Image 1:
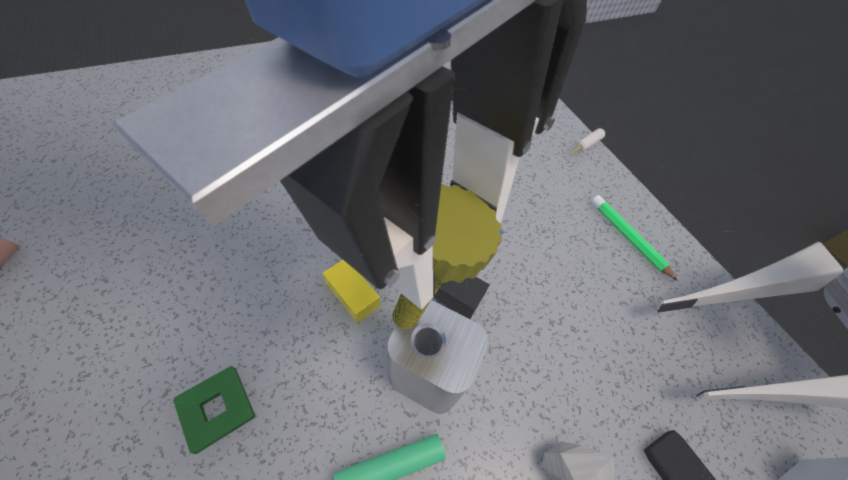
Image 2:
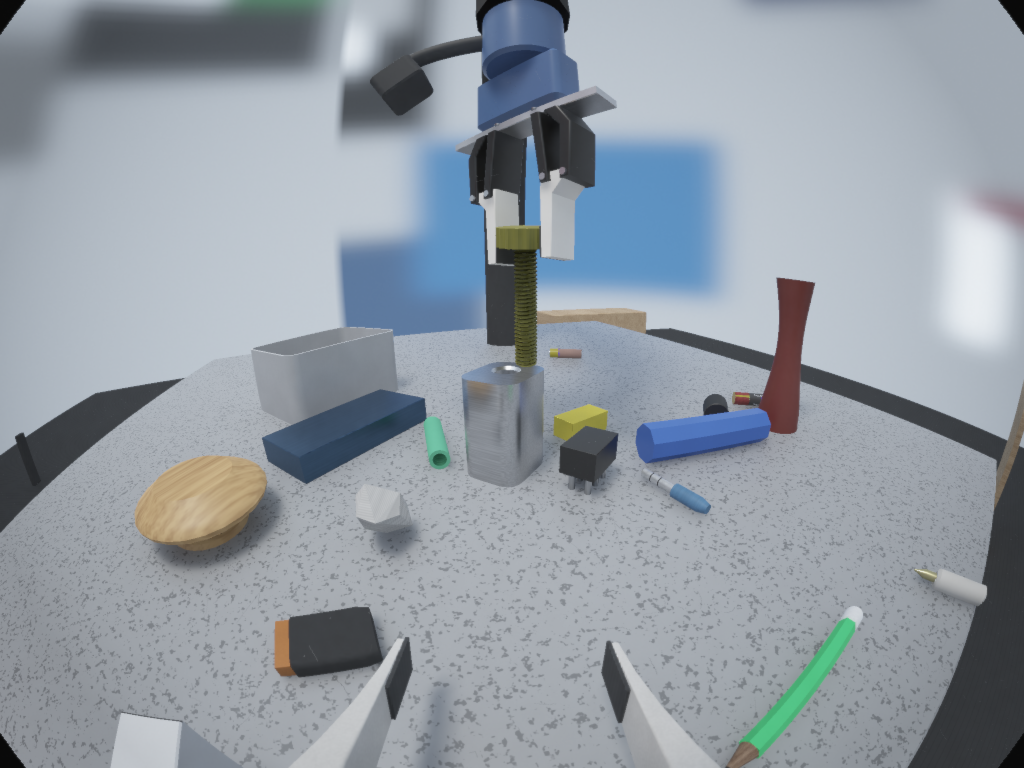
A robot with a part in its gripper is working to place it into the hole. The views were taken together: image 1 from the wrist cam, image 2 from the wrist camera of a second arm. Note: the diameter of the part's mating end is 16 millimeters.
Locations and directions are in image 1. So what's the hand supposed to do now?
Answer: Tilt the part's upper end 9.3° left, pivoting on its tip. Shift the part 15.7 mm right and 10.9 mm towards the camera. Then slide it straight in.

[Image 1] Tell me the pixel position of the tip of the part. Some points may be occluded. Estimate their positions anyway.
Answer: (405, 316)

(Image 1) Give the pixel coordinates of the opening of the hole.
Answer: (428, 340)

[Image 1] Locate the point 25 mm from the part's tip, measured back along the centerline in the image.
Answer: (414, 299)

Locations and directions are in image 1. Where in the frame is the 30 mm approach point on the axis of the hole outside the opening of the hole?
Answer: (433, 321)

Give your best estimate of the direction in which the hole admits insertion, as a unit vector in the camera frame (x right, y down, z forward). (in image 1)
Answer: [-0.08, 0.55, 0.83]

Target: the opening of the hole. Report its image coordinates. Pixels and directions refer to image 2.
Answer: (506, 369)

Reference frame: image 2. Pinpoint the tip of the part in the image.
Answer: (526, 363)

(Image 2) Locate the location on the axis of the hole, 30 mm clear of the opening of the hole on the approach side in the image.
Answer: (505, 326)

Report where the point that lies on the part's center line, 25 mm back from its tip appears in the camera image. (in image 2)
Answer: (525, 329)

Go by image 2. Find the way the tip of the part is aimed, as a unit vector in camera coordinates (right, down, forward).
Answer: [0.02, 0.89, 0.45]

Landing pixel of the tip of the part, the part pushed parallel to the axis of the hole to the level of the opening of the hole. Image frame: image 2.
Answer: (526, 364)

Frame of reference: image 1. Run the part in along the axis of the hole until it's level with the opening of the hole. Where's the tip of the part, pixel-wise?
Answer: (405, 317)

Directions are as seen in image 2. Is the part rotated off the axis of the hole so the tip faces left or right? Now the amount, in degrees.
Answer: 0.0°

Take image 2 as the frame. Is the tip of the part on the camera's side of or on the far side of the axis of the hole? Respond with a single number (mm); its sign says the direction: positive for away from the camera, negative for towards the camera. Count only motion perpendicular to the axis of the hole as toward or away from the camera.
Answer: +13.1
